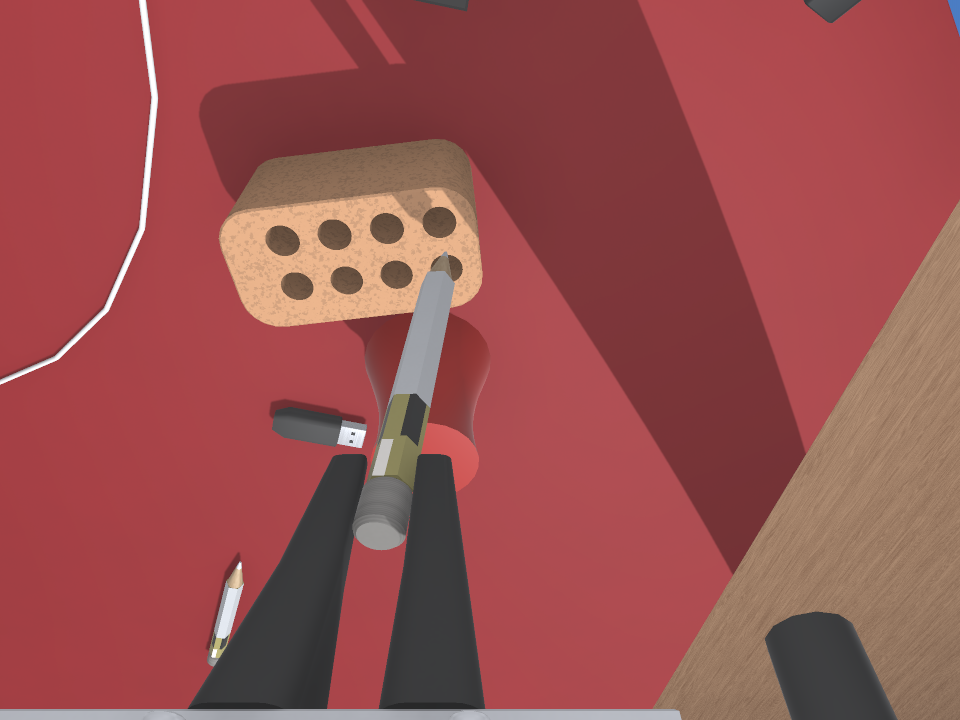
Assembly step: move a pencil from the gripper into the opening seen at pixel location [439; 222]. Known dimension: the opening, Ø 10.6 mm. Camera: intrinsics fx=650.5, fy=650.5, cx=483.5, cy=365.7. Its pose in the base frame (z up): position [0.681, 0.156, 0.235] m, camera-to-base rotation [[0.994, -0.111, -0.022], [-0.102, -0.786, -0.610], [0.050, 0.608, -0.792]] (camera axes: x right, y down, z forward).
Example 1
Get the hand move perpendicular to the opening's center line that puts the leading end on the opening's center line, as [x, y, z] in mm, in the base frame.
[-0.9, 7.8, 0.0]
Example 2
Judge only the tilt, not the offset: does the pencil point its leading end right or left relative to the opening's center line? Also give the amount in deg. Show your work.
Leading end at (445,252)
50 mm back along its center line: (423,345)
If it were straight, that would be at (446,345)
The difference has a component of 22.8 px left
At about 3.96 px/mm, that's 22.8 / 3.96 = 5.8 mm
Its rear end leans asin(5.8 / 50) = 7° that way, so its leading end points right
Answer: right, 7 degrees
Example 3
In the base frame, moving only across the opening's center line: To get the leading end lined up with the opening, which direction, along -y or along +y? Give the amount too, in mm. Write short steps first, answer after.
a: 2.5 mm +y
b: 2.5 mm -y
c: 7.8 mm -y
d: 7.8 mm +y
Move right ≈ -2.0 mm, along [0.99, -0.14, 0.00]
Move to the far side ≈ -7.6 mm, along [-0.14, -0.99, 0.00]
y: -2.0 × -0.14 + -7.6 × -0.99 = 7.8 mm
Answer: d
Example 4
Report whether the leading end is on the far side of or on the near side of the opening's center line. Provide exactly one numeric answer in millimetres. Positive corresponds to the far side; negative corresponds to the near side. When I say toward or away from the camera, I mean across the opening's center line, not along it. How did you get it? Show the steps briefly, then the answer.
Leading end at (445,252), opening at (439,222)
Gap along the axis ≈ 5.5 mm
Pushed straight in, it lands at (445,244)
Its miss has a component of 21.9 px to the far side
Scale that way ≈ 2.89 px/mm
Offset = 21.9 / 2.89 = 7.6 mm
Answer: 7.6
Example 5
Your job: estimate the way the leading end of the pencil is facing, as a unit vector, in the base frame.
[0.11, -0.01, -0.99]
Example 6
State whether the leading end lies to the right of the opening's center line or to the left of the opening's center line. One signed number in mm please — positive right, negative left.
2.0
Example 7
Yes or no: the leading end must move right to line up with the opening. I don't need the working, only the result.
no
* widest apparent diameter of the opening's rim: 34 px
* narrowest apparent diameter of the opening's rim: 31 px
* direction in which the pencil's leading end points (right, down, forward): [0.07, -0.61, 0.79]
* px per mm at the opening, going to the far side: 3.0
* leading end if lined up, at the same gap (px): (439,230)
